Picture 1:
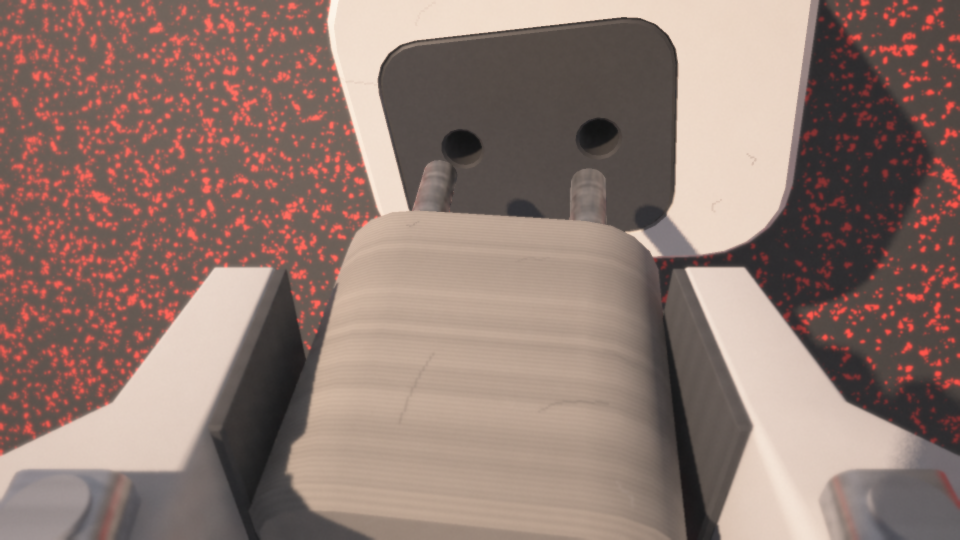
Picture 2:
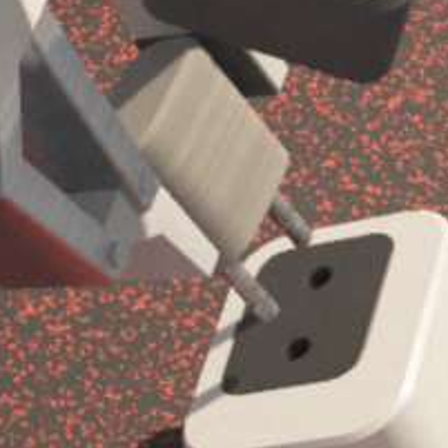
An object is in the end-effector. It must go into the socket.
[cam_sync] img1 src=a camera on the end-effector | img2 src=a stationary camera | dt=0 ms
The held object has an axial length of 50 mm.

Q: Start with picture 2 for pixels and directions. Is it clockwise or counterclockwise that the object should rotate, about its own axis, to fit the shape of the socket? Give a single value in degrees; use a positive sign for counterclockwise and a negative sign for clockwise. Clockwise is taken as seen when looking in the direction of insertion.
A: 9
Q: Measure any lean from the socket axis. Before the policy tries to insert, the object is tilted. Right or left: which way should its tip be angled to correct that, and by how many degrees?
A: Left, 6 degrees
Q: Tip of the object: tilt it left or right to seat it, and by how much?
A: Left by 6°
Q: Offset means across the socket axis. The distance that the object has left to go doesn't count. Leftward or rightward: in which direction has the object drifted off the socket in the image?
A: Rightward
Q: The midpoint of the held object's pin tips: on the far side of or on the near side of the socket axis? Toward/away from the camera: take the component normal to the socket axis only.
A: far side
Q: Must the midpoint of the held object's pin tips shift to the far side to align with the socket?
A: no
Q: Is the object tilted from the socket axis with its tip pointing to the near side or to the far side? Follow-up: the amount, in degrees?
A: near side, 4 deg
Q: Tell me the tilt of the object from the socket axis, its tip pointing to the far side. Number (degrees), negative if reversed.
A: -4
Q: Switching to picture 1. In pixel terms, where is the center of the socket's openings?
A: (529,144)
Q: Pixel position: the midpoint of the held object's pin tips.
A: (514,175)
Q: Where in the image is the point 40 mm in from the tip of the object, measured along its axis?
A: (476,453)
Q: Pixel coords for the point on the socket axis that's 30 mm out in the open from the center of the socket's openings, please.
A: (504,277)
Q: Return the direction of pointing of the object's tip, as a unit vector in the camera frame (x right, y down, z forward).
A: [0.12, -0.70, 0.70]
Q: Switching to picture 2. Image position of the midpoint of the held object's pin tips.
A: (288,277)
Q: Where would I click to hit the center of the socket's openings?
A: (307,313)
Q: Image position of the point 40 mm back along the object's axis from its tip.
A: (167,134)
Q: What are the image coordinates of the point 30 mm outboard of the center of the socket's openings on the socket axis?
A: (235,203)
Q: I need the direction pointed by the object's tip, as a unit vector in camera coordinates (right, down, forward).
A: [0.56, 0.64, 0.52]
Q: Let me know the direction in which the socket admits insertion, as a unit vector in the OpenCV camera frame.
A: [0.46, 0.67, 0.58]
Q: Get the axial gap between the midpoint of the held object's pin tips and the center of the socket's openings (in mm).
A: 9 mm
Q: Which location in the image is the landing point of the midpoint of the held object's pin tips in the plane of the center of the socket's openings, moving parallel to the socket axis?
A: (308,308)
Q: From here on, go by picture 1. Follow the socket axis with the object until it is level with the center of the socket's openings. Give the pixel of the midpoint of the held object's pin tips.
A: (520,145)
